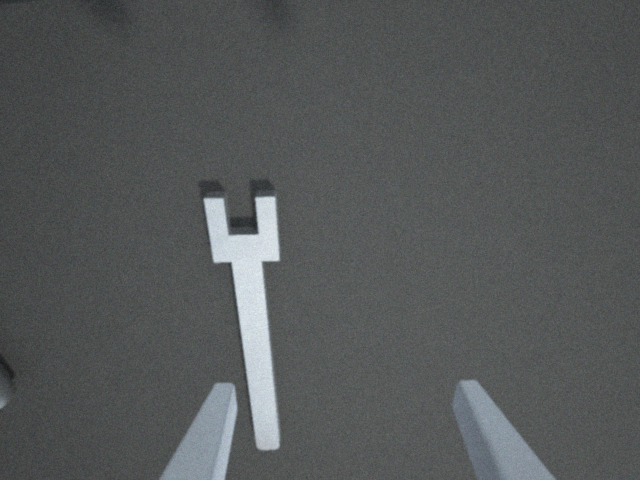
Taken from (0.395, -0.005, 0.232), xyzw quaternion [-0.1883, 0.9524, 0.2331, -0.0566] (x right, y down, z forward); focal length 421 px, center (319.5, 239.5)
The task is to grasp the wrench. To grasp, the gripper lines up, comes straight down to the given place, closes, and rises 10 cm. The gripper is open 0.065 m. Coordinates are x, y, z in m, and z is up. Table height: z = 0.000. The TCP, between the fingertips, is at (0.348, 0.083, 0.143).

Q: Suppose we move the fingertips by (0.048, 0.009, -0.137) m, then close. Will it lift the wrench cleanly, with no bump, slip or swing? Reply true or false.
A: false

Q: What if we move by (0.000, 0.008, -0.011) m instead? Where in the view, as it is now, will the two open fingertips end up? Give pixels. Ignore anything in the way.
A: (234, 384) and (432, 382)

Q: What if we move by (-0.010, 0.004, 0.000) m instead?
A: (263, 413) and (476, 411)
